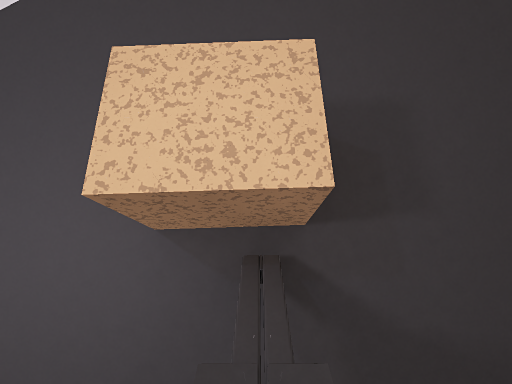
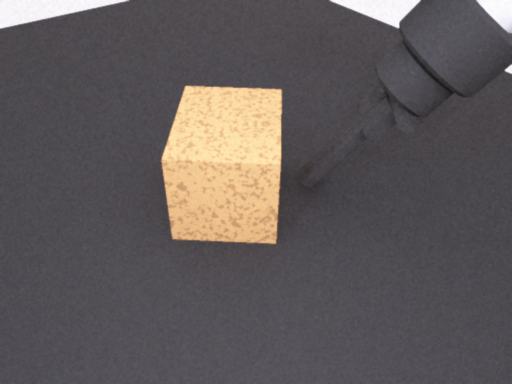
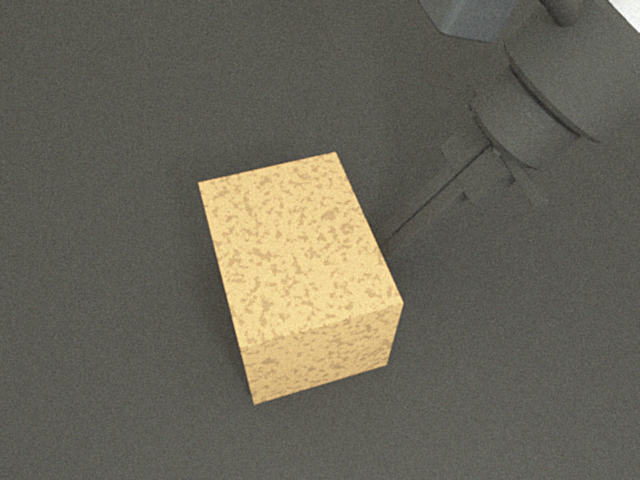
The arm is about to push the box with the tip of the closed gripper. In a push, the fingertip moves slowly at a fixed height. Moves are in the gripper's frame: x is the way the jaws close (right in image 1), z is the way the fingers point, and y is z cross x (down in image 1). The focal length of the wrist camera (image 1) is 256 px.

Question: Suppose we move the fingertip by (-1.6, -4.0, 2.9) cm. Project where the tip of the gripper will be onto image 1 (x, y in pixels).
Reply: (236, 186)

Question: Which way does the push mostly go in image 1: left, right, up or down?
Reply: up

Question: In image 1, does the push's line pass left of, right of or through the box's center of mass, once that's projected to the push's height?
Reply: Through it

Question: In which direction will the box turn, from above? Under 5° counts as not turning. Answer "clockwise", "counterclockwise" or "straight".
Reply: straight

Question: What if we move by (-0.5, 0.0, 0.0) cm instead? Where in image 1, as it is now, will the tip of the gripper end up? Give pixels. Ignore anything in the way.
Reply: (252, 261)

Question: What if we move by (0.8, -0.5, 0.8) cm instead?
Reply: (274, 247)

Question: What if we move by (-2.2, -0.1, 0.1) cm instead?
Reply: (225, 260)
